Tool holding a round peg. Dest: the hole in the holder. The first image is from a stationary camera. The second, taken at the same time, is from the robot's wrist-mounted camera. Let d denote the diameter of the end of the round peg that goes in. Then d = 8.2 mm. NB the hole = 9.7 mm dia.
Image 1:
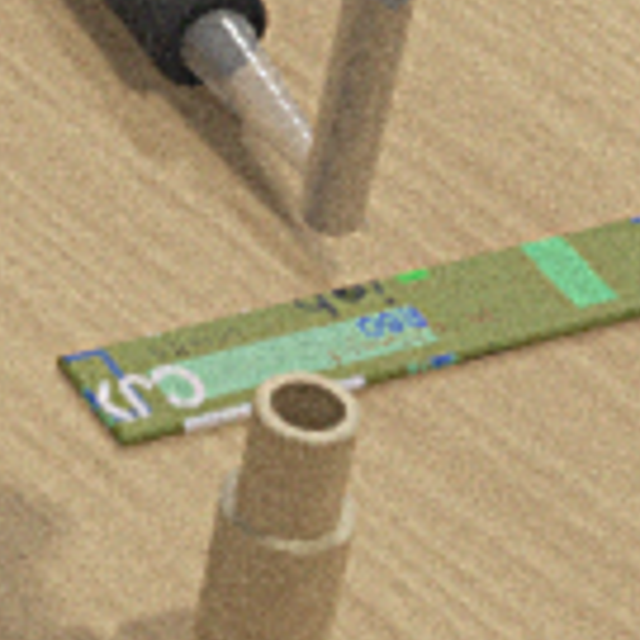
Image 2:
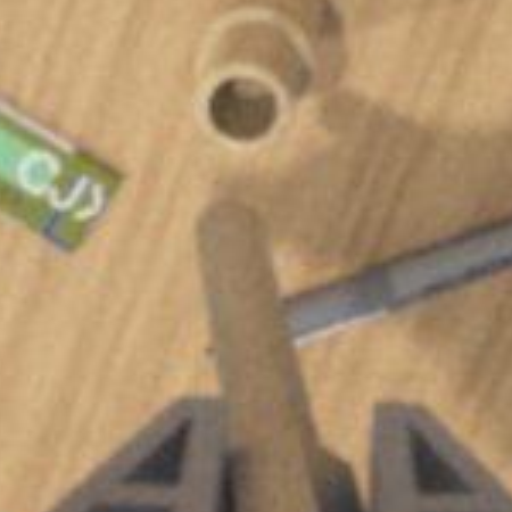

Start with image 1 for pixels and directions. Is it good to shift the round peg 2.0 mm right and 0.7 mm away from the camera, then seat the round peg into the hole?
No. Swing the round peg's tail end 12° away from the camera, pivoting on its tip. Then make that move, and push it straight in.
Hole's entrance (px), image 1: (307, 406)
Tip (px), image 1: (330, 210)
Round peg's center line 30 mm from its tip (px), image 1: (367, 48)
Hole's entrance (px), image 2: (243, 109)
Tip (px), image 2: (228, 231)
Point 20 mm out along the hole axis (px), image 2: (227, 173)
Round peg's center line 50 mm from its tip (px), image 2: (277, 464)
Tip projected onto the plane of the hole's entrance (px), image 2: (252, 120)
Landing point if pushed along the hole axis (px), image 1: (291, 406)
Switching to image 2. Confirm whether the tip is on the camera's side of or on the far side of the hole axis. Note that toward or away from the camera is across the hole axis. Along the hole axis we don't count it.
Far side
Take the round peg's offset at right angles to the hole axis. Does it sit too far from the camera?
Yes.
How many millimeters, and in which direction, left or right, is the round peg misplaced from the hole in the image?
1.6 mm, right
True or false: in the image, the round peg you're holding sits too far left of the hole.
False
